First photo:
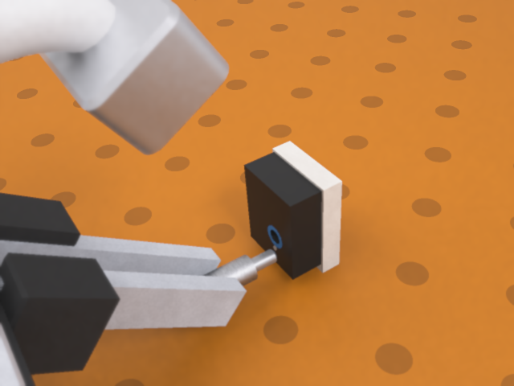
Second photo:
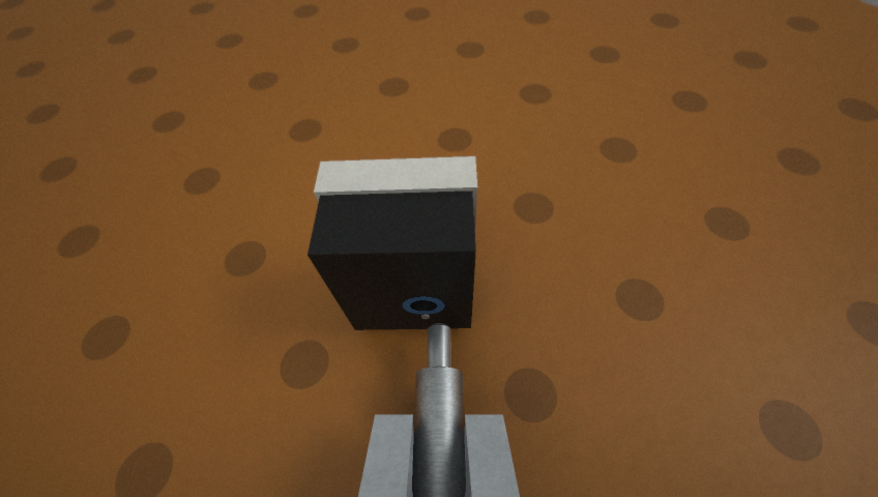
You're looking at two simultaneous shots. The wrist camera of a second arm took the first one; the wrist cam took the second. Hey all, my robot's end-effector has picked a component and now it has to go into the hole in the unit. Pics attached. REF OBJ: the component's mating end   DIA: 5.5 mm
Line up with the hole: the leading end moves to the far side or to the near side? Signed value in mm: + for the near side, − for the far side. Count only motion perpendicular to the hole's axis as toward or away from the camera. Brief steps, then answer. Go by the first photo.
The first photo: leading end at (274, 254), hole at (274, 236)
The second photo: leading end at (439, 326), hole at (423, 305)
Let g be the gap along the axis, d the offset away from the first photo's camera, and s the offset downward in the first photo
s ≈ 6.0 mm
In the first photo it looks 3.3 mm out along the axis: 0.92 g + 0.38 d - 0.01 s = 3.3
In the second photo it looks 3.8 mm across the axis (right is positive): -0.58 d + 0.81 s = 3.8
Solving: g = 2.9 mm, d = 1.8 mm
Answer: +1.8
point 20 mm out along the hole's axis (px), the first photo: (230, 259)
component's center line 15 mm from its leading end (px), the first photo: (241, 271)
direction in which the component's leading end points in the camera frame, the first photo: [0.84, -0.38, 0.39]
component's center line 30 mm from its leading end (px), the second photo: (438, 473)
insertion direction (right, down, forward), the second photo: [0.00, -0.84, 0.54]
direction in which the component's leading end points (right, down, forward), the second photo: [0.00, -0.84, 0.55]
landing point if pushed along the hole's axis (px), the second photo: (439, 314)
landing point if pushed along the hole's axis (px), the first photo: (280, 251)
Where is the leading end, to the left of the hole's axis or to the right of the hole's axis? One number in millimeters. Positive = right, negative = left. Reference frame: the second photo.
+3.7
